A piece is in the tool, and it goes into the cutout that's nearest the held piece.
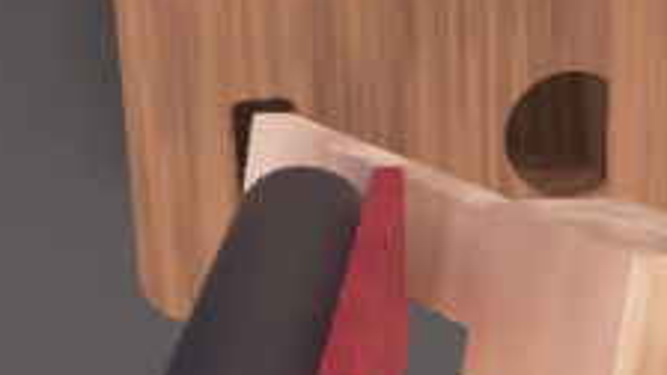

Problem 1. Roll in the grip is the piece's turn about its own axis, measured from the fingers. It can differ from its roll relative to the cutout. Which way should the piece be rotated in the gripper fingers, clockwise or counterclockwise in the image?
Counterclockwise

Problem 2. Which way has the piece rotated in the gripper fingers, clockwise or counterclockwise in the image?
Clockwise

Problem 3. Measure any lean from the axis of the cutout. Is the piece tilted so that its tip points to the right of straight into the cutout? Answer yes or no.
no

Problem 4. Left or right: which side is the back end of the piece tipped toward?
Right

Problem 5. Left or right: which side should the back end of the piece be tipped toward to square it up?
Left

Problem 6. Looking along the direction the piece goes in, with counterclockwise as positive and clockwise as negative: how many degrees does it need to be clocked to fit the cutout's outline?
13°

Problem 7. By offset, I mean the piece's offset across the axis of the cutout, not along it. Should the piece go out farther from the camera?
Yes

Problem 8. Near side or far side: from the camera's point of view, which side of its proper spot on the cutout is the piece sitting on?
Near side
